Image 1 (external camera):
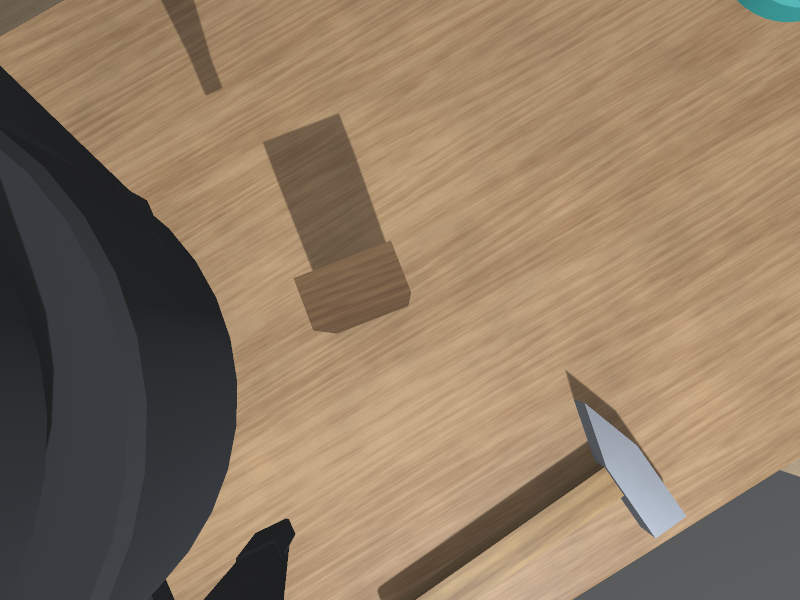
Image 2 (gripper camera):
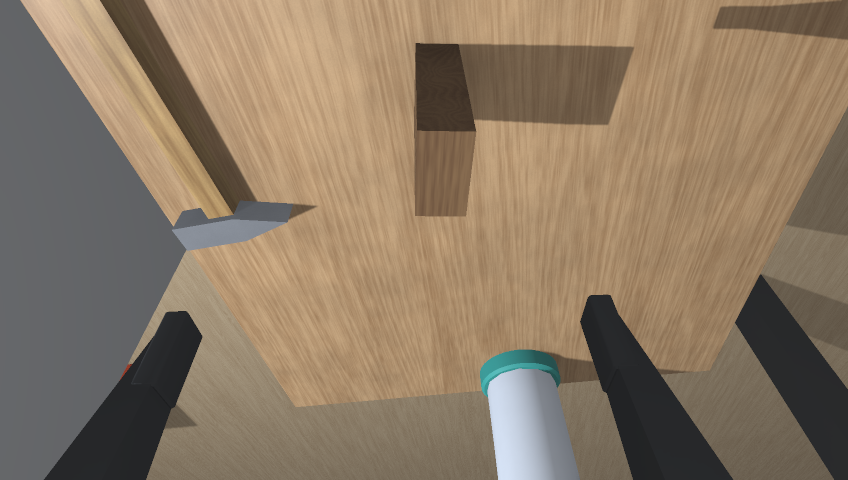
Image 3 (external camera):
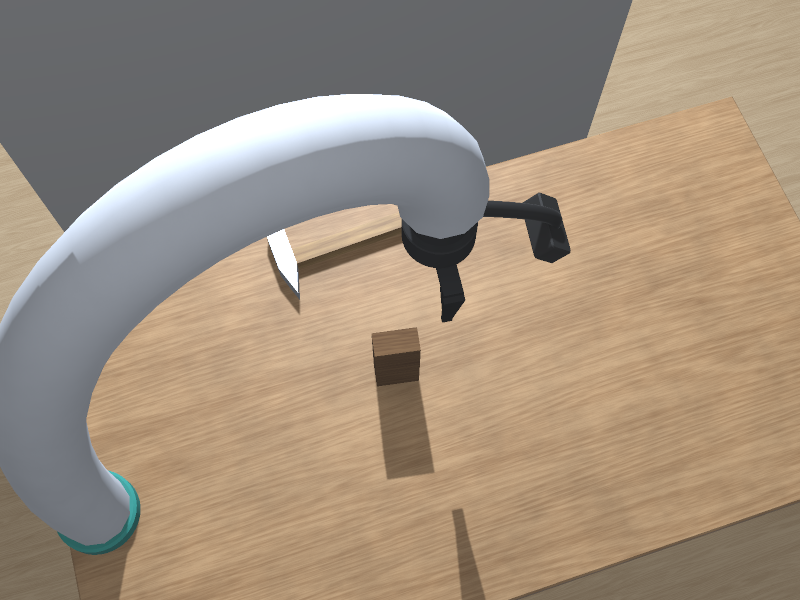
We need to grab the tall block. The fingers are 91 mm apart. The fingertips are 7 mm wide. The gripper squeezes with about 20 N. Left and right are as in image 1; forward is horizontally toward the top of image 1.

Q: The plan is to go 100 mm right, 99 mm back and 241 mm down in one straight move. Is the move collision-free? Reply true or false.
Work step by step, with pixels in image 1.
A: Path of the gripper's tip: (203, 371) to (470, 504)
Height above the table: 223 mm to -18 mm
After 238 mm, a finger hits the hammer at (481, 575).
Answer: false
